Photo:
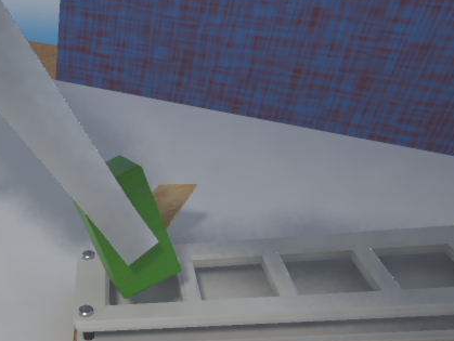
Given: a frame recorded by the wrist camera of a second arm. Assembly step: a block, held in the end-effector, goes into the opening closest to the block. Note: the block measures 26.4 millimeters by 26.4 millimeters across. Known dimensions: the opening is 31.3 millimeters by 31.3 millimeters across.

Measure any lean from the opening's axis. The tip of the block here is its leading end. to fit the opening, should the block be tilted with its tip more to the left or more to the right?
left
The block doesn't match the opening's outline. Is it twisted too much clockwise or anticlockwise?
anticlockwise
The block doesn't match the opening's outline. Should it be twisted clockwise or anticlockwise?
clockwise
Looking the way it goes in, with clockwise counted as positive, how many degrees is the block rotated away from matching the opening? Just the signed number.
-17
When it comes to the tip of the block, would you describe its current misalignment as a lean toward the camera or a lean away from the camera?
Toward
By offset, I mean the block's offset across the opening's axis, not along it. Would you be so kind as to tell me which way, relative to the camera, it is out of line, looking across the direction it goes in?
Toward the camera
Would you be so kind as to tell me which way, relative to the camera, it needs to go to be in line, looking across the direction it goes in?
Away from the camera
